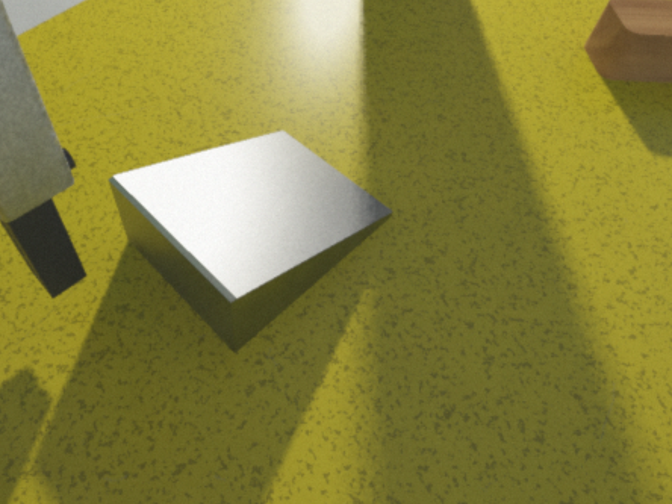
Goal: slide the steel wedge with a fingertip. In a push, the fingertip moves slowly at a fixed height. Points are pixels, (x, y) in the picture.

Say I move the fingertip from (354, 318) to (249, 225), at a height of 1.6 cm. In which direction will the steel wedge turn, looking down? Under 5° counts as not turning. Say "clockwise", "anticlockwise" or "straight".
straight
